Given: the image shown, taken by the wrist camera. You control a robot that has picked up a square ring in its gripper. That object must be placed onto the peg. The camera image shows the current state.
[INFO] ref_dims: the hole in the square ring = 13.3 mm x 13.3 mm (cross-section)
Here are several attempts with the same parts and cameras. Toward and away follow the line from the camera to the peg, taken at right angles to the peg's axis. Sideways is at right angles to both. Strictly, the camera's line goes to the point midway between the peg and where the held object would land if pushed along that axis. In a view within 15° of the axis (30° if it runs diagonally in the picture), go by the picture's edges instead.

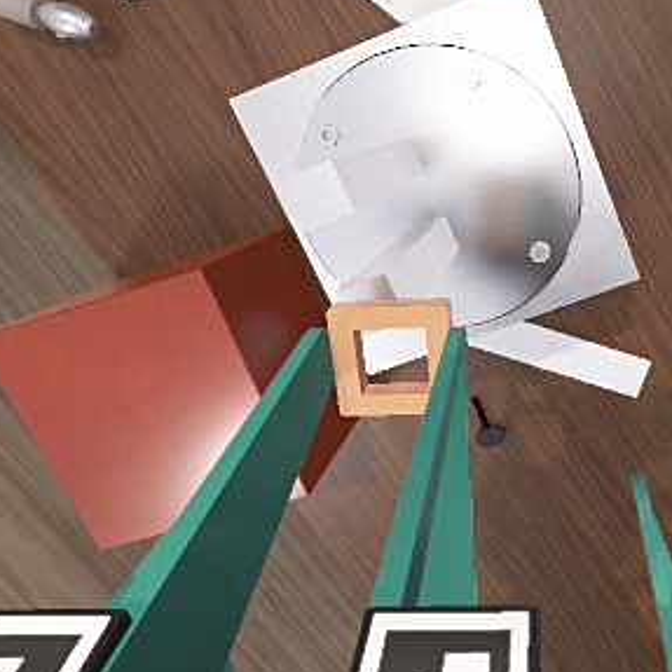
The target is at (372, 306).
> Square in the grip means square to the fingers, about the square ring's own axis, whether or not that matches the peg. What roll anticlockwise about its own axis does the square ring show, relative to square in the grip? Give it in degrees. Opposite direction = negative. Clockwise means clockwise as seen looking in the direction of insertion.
2
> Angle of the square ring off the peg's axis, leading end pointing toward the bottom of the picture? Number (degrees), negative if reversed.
0
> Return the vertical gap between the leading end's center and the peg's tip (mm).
7.6 mm

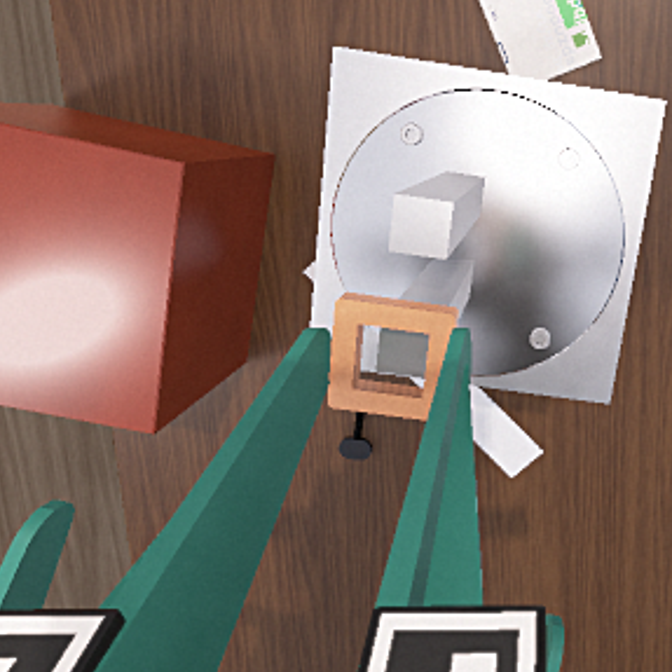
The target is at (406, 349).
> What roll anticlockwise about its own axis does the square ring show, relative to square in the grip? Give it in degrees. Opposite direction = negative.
-9
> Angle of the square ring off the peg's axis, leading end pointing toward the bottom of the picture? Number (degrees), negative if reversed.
-2
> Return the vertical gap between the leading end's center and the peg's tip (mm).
0.6 mm

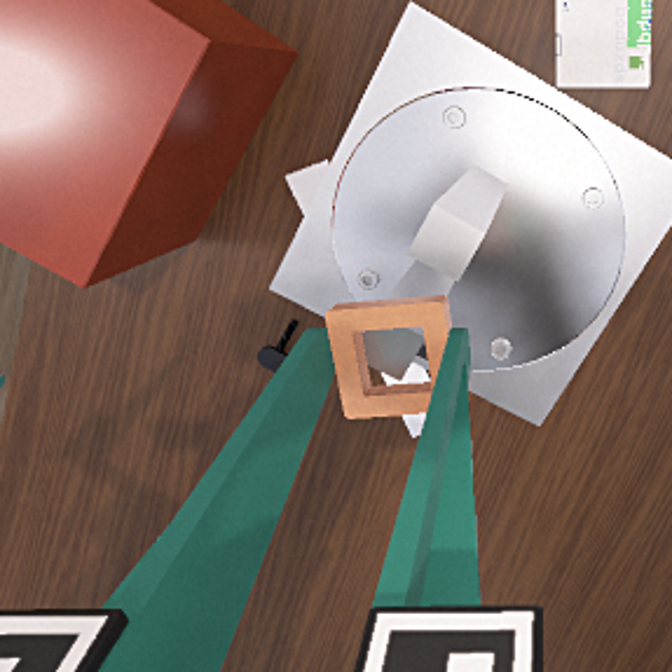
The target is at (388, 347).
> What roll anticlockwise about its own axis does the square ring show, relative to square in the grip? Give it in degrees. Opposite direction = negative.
6
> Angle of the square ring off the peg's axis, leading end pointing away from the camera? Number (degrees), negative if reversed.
0
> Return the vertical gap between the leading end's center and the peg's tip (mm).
1.5 mm

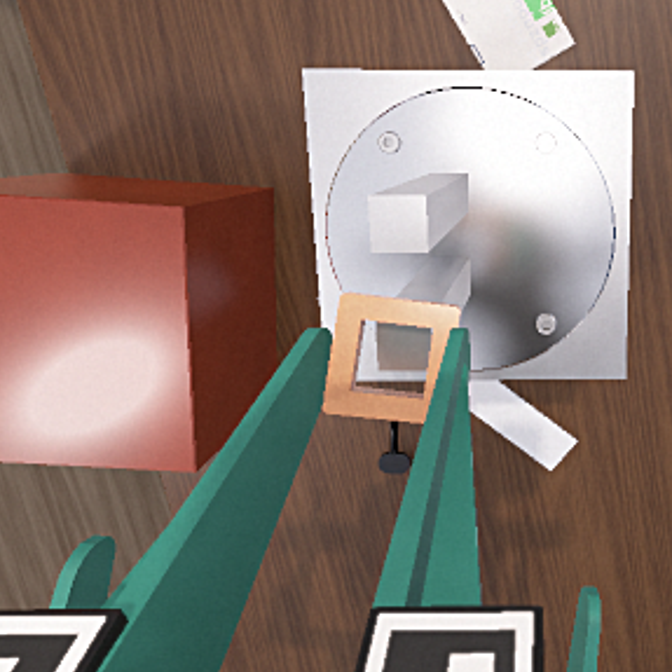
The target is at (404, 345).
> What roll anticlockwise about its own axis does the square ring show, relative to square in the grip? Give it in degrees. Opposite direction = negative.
-8
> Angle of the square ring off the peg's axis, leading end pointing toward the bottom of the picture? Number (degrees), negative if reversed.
12
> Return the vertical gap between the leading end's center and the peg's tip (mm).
4.1 mm

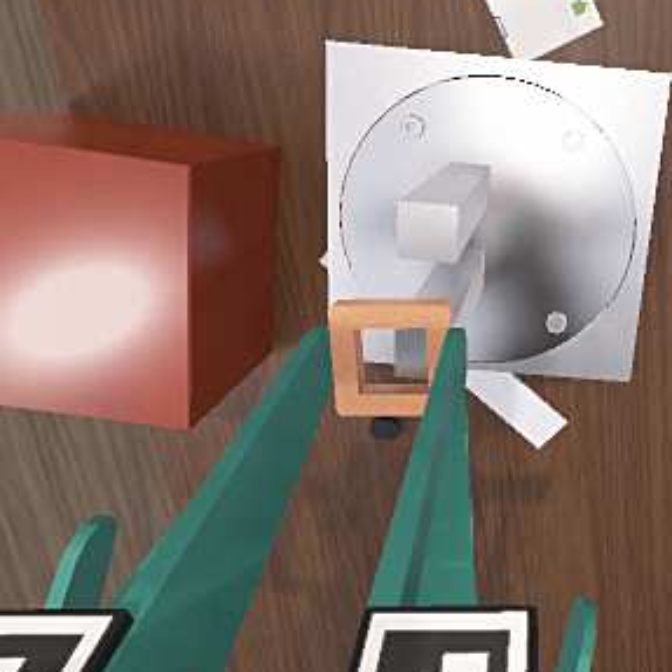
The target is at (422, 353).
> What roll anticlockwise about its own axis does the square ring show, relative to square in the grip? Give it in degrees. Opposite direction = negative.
0
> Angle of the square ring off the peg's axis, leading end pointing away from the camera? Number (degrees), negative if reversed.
2
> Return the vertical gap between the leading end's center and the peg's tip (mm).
0.7 mm

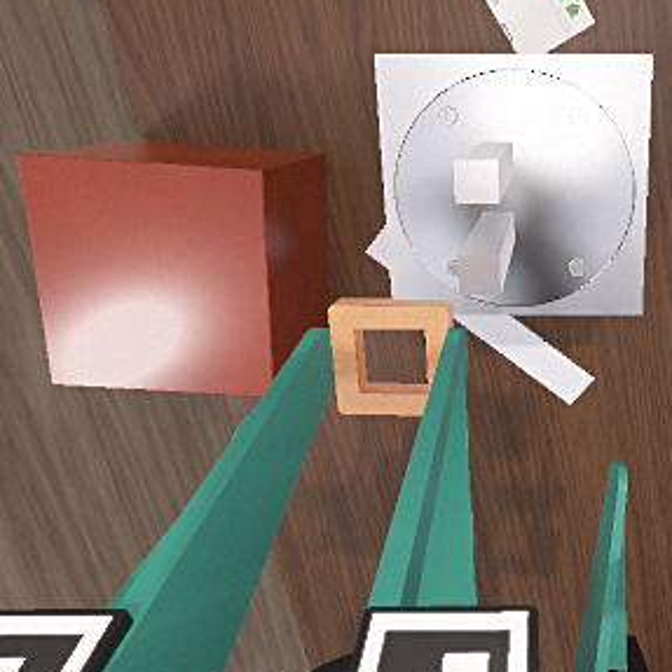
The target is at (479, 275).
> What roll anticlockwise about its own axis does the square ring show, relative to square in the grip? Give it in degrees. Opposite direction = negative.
0
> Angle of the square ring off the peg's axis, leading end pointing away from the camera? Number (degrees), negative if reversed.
-1
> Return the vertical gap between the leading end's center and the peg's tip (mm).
40.0 mm

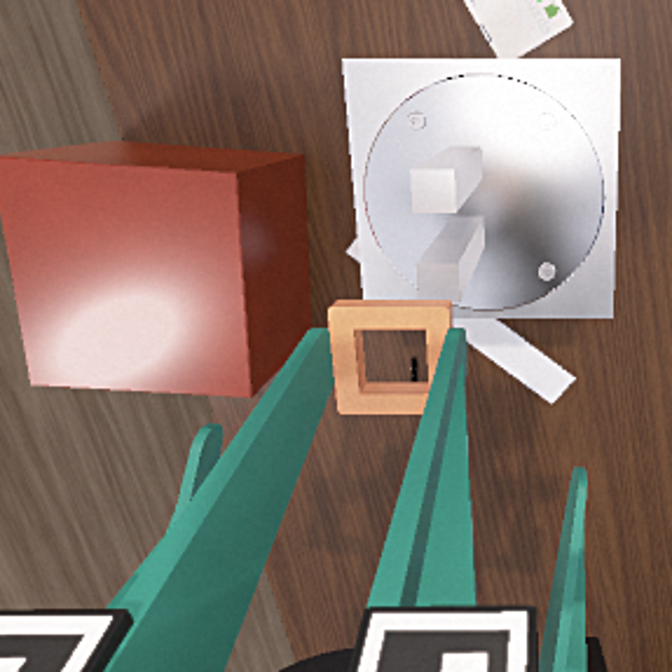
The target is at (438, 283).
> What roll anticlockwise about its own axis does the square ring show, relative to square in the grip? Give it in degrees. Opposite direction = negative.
0
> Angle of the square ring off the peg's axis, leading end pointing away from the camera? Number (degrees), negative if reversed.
0
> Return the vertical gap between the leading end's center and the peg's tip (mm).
40.3 mm

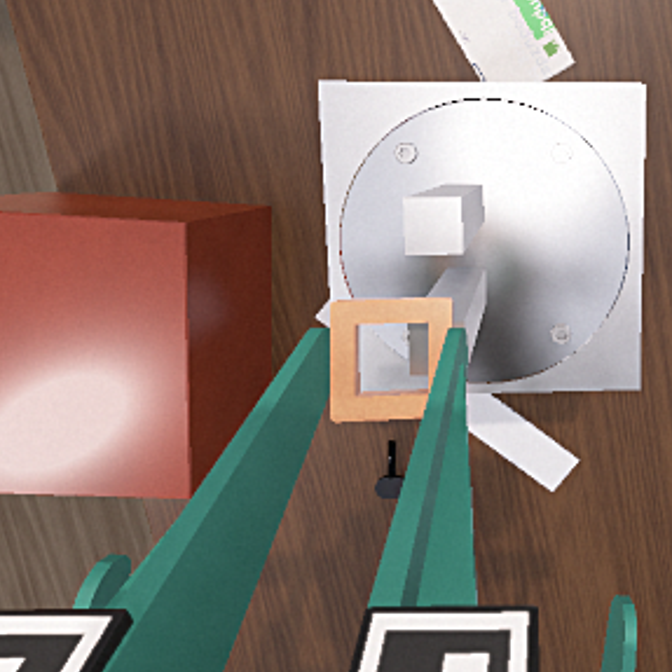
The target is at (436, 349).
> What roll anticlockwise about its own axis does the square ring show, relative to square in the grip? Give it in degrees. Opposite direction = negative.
1
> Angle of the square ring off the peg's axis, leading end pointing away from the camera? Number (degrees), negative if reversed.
10
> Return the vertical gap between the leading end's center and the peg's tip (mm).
2.6 mm
